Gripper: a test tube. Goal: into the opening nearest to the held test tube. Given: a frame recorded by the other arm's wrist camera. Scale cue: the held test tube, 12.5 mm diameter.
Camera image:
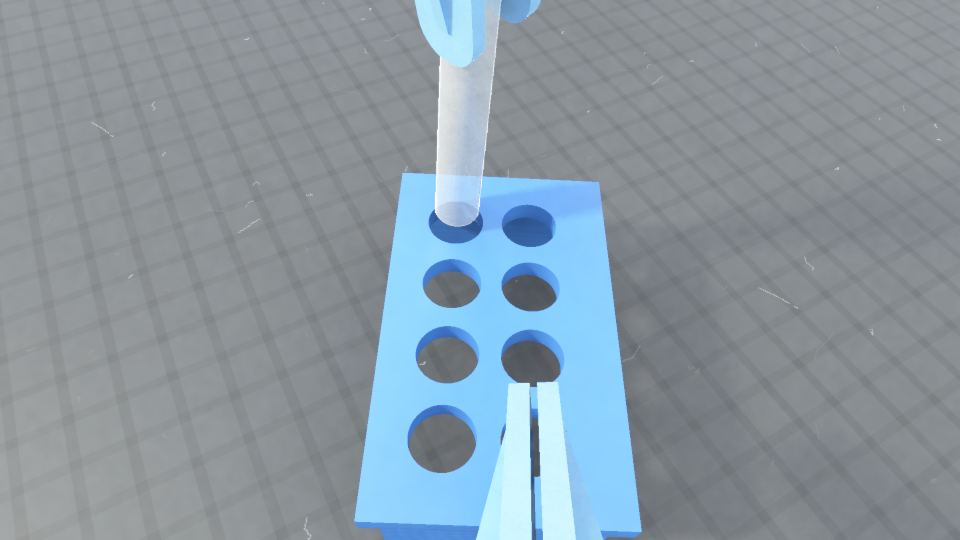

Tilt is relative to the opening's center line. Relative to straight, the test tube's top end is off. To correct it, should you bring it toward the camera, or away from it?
toward
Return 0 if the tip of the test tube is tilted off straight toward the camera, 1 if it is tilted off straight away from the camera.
0
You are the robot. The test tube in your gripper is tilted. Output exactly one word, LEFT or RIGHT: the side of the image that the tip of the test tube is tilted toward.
LEFT
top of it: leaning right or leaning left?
right
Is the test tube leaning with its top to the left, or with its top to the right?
Top to the right
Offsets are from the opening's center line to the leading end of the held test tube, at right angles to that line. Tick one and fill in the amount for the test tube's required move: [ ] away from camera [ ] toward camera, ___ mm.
Toward camera, 1.5 mm
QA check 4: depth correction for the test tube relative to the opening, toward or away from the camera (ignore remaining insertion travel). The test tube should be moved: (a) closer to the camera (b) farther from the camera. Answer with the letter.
a
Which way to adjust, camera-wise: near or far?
Near.
